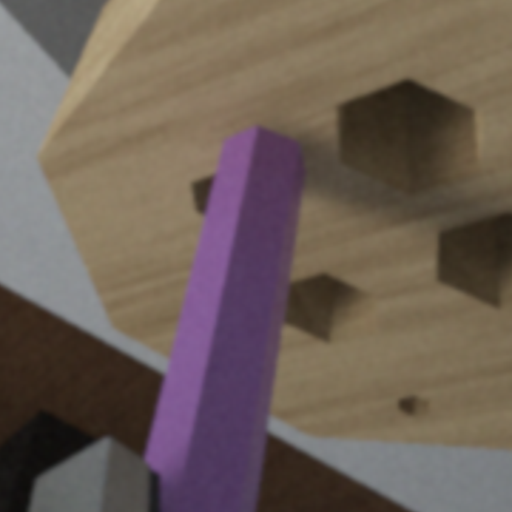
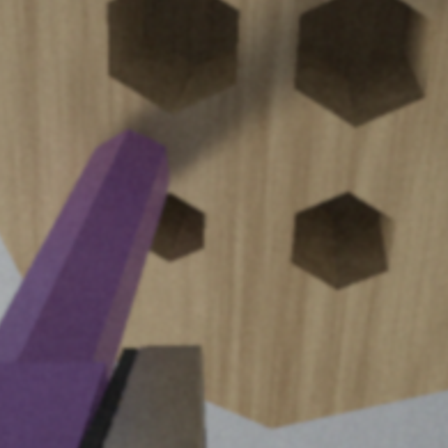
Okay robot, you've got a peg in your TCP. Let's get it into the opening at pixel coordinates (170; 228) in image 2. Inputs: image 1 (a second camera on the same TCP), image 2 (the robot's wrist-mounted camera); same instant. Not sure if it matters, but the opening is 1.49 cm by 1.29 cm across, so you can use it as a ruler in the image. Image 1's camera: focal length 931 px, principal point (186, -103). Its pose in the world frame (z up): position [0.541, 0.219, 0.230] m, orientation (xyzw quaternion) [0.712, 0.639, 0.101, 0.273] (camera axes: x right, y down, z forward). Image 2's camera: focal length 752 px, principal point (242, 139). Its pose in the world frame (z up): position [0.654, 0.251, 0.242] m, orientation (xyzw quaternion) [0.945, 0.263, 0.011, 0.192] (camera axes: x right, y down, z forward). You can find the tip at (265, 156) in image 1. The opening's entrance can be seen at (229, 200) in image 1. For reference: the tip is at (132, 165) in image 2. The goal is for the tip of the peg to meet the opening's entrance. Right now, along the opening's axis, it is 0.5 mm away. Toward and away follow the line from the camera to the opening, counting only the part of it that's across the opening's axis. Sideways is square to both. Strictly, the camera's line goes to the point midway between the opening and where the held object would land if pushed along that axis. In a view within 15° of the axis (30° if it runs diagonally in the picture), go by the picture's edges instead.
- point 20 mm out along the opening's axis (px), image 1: (208, 301)
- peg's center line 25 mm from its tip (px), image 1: (238, 291)
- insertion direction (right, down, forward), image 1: [0.20, -0.52, 0.83]
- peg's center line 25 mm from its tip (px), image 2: (101, 241)
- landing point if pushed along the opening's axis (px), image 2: (133, 164)
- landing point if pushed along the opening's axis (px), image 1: (265, 153)

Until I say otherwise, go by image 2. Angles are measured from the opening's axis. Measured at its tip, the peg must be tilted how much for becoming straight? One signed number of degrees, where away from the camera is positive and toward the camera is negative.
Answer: +2°

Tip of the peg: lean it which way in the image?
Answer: Right

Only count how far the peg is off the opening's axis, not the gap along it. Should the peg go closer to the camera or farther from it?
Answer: Farther

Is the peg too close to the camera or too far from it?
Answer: Too close

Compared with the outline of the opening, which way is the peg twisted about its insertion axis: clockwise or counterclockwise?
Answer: It's twisted counterclockwise.
